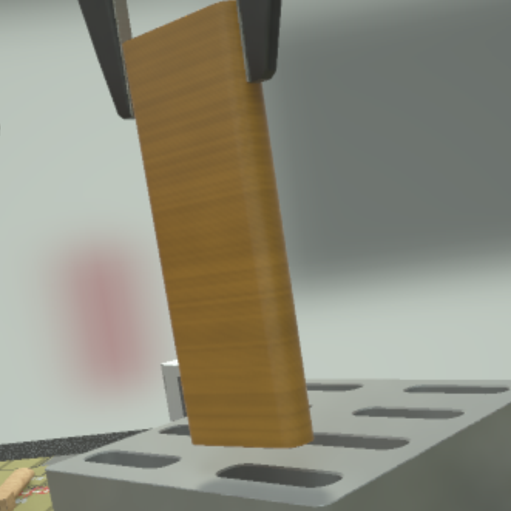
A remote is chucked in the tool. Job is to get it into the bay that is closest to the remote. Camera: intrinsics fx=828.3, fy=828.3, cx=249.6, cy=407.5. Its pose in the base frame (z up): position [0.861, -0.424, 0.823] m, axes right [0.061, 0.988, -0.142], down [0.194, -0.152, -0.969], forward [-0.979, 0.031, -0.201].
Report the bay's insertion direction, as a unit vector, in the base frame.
[0.00, 0.00, -1.00]

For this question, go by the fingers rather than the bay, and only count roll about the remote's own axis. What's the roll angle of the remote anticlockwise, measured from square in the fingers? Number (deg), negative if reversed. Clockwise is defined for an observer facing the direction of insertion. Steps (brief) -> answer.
Across its tip, its midline runs from [198, 439] to [308, 443]
Square in the fingers, that would run from [198, 439] to [308, 443]
So it's rolled about 0°
Final answer: 0

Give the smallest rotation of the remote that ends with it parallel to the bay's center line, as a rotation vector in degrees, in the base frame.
[-1, 1, 0]

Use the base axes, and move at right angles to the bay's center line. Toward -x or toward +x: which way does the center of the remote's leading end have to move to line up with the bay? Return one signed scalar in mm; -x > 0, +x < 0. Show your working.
Move to the right ≈ 6.7 mm, along [0.04, 1.00, 0.00]
Move away from the viewer ≈ -1.9 mm, along [-1.00, 0.04, 0.00]
x: 6.7 × 0.04 + -1.9 × -1.0 = 2.2 mm
Final answer: -2.2

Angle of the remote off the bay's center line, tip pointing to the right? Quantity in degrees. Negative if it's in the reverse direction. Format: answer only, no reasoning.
1

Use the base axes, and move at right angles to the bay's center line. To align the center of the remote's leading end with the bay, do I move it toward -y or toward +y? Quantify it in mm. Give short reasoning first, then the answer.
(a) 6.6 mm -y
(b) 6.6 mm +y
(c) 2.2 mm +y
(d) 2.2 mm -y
Move to the right ≈ 6.7 mm, along [0.04, 1.00, 0.00]
Move away from the viewer ≈ -1.9 mm, along [-1.00, 0.04, 0.00]
y: 6.7 × 1.0 + -1.9 × 0.04 = 6.6 mm
Final answer: b

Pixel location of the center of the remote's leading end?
[250, 441]

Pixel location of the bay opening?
[277, 474]

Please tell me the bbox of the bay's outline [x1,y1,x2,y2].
[218, 464, 341, 486]

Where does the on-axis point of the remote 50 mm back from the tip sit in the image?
[224, 280]

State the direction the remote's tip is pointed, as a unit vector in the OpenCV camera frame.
[0.16, 0.97, 0.18]

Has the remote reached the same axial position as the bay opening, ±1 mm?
no

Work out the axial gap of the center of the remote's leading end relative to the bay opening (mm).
11.3 mm

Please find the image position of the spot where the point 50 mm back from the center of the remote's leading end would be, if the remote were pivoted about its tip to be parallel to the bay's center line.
[226, 280]

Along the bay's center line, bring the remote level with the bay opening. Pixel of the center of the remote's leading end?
[255, 476]
